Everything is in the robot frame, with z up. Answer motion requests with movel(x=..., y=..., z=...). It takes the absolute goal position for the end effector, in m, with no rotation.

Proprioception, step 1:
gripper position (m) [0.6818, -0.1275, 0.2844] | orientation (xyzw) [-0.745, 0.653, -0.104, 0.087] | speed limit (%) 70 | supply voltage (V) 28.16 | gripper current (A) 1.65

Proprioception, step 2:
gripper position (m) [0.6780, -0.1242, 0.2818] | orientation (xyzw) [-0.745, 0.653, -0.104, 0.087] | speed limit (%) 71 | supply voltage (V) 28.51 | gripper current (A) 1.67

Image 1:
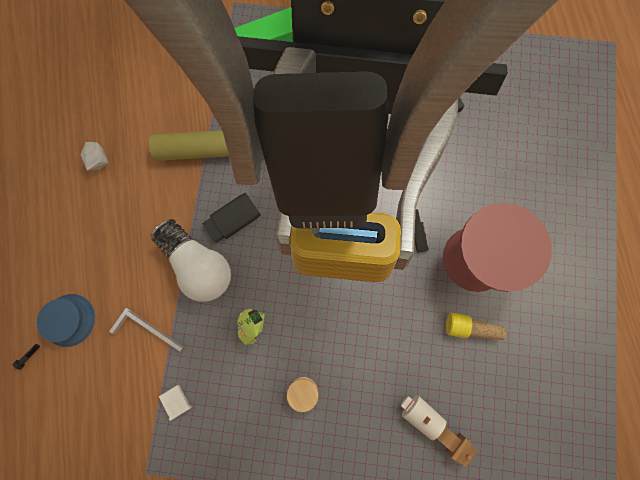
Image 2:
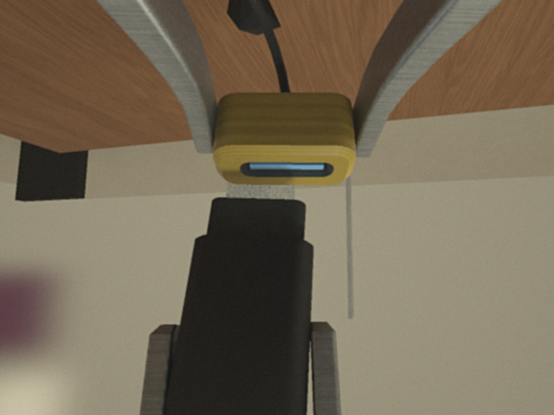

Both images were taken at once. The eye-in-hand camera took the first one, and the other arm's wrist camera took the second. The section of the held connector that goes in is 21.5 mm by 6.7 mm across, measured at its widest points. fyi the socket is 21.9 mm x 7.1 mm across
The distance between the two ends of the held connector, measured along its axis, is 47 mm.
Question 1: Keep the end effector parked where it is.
movel(x=0.6780, y=-0.1242, z=0.2818)
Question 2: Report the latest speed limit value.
71%
